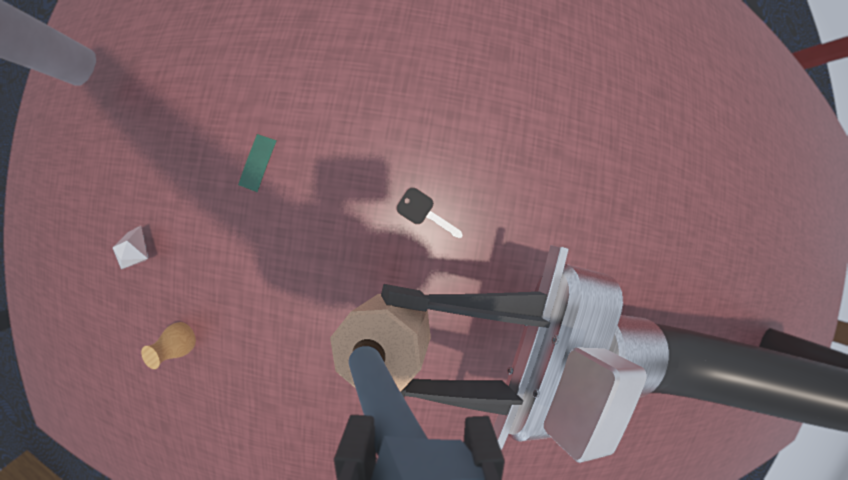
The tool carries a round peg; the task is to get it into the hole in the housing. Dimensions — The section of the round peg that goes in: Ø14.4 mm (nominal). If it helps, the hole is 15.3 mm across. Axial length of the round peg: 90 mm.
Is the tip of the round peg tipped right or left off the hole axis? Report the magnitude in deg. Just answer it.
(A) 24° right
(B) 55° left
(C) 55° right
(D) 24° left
D
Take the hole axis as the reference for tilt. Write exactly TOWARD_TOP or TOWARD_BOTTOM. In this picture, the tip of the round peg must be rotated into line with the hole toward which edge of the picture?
TOWARD_BOTTOM
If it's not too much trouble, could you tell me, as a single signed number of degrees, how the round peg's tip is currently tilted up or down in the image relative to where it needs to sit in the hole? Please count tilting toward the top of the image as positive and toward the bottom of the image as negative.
+3°
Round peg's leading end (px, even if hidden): (364, 359)
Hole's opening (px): (368, 355)
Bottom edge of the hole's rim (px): (369, 371)
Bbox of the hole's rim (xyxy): [352, 338, 385, 371]
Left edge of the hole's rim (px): (352, 353)
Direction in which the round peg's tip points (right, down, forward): [-0.32, -0.05, 0.95]
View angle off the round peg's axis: 25°
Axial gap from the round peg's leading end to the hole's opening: 2.3 mm
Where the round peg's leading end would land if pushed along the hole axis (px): (365, 358)
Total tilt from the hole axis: 25°
